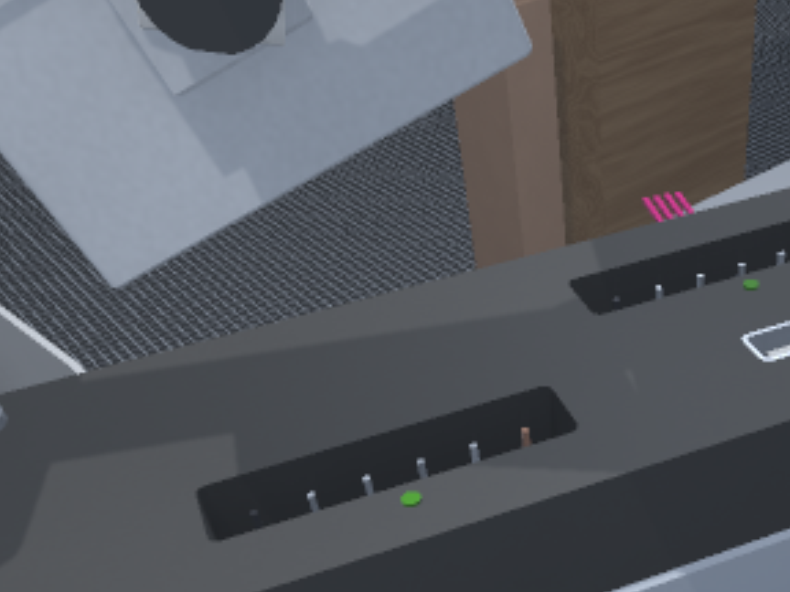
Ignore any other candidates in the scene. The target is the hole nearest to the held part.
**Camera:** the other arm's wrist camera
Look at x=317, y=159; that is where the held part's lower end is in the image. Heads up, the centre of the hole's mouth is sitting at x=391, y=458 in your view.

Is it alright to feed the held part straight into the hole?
Not yet. Swing the held part's tail end 19° right and 7° to the near side, pivoting on its leading end. Turn it 8° counterclockwise, as seen from its tail end. Then slide it straight in.
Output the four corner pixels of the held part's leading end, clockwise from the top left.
x=121, y=255, x=514, y=29, x=536, y=52, x=112, y=293
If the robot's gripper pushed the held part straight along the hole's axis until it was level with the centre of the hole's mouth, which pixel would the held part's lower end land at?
x=389, y=458
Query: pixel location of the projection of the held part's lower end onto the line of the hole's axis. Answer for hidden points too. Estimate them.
x=320, y=159
